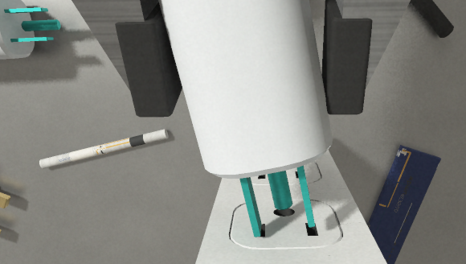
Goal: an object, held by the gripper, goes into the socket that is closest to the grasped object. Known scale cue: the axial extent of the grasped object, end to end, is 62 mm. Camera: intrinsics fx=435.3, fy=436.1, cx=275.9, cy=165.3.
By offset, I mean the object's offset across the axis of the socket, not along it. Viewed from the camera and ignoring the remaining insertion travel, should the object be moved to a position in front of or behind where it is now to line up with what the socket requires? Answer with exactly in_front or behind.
behind
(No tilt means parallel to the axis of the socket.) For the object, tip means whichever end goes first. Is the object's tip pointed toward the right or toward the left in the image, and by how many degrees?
Toward the right, 11°
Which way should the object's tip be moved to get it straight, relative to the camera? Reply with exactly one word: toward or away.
toward
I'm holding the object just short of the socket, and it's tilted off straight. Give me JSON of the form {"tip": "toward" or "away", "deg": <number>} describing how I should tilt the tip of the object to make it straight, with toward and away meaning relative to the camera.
{"tip": "toward", "deg": 2}
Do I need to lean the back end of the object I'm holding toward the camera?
No.
